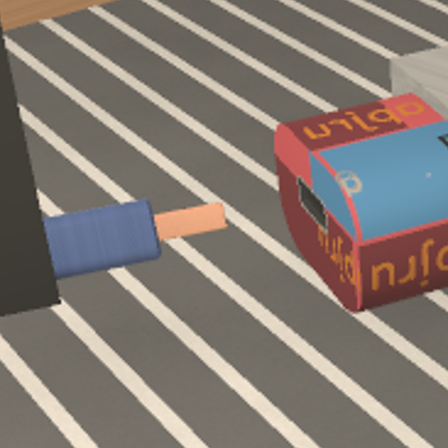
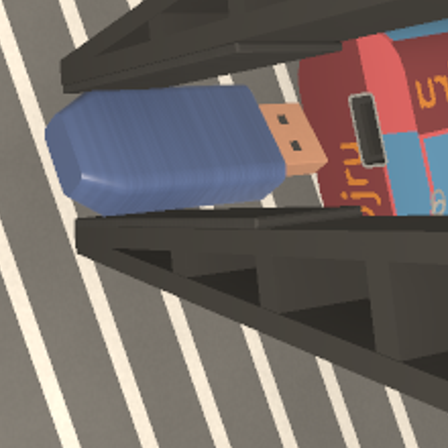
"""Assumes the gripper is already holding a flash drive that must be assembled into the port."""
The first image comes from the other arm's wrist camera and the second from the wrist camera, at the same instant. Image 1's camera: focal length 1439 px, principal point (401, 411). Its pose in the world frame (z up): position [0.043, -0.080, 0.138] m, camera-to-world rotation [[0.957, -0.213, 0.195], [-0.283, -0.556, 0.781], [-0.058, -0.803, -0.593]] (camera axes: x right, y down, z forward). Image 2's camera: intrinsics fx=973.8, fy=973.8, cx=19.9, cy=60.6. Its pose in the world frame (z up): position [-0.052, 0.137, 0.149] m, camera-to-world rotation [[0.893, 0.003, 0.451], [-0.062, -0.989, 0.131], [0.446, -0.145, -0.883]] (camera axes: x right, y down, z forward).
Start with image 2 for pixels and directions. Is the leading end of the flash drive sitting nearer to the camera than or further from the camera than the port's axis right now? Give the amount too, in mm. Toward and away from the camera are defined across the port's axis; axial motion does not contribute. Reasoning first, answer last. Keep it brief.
Image 2: tip at (306, 137), port at (367, 130)
Image 1: tip at (220, 215), port at (312, 203)
Let g be the gap along the axis, d the offset away from image 2's camera, and s the offset downward in image 2
s ≈ -1.1 mm
In image 2 it looks 10.1 mm out along the axis: 0.69 g + 0.72 d = 10.1
In image 1 it looks -2.1 mm across the axis (down is positive): 0.91 d + 0.41 s = -2.1
Solving: g = 16.5 mm, d = -1.8 mm
Final answer: 1.8 mm nearer
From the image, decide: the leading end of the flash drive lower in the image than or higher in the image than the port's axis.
Higher
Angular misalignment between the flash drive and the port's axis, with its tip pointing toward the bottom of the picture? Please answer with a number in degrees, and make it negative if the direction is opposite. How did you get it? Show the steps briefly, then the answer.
Tip at (306, 137)
30 mm back along its center line: (164, 147)
If it were straight, that would be at (167, 168)
The difference has a component of 21.5 px toward the top of the picture
At about 6.31 px/mm, that's 21.5 / 6.31 = 3.4 mm
Its back end leans asin(3.4 / 30) = 7° that way, so its tip points toward the bottom of the picture
Final answer: 7
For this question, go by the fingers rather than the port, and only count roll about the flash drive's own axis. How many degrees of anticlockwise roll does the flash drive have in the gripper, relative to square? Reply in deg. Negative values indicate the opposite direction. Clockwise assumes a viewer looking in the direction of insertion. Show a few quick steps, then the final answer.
Across its tip, its midline runs from (292, 108) to (321, 167)
Square in the fingers, that would run from (302, 103) to (310, 172)
So it's rolled about 27° anticlockwise
Final answer: 27
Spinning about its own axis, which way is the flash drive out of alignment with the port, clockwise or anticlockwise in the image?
It's out anticlockwise.
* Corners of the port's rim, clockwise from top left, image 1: (298, 176), (324, 205), (327, 231), (301, 202)
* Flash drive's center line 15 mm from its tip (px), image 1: (135, 232)
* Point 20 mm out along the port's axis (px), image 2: (285, 148)
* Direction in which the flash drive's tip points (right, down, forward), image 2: [0.89, -0.02, 0.45]
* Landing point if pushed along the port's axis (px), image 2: (373, 122)
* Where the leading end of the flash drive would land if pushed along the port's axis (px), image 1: (309, 192)
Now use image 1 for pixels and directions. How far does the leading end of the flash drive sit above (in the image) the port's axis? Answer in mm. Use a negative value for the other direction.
2.1
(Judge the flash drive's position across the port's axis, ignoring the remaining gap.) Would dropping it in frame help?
Yes
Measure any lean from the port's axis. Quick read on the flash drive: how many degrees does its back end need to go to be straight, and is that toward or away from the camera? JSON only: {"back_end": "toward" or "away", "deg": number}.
{"back_end": "toward", "deg": 6}
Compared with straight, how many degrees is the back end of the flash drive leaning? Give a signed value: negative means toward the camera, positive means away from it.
+6°
